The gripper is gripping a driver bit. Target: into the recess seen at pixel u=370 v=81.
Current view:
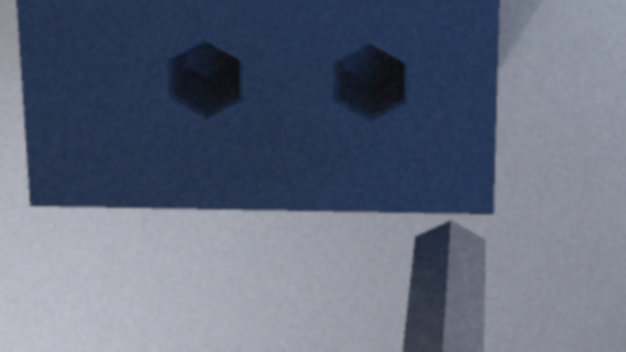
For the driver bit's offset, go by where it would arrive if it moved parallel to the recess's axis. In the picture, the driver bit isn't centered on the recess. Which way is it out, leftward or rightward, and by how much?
Rightward, 5.9 mm

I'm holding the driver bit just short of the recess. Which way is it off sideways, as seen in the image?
Right.

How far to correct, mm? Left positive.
5.9 mm

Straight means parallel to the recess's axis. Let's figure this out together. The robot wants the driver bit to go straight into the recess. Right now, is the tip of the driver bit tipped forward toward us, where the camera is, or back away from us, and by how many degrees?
Forward toward us, 1.6 degrees.

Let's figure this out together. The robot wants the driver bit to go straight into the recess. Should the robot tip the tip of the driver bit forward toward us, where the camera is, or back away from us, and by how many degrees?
Back away from us, 1.6 degrees.

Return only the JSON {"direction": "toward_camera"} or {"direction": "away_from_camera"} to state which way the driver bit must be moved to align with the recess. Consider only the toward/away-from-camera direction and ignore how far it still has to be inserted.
{"direction": "toward_camera"}

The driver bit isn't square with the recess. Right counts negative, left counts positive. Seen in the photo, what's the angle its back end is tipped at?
1.6°

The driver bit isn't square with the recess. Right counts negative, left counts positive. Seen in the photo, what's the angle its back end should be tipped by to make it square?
-1.6°

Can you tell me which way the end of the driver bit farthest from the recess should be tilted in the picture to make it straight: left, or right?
Right
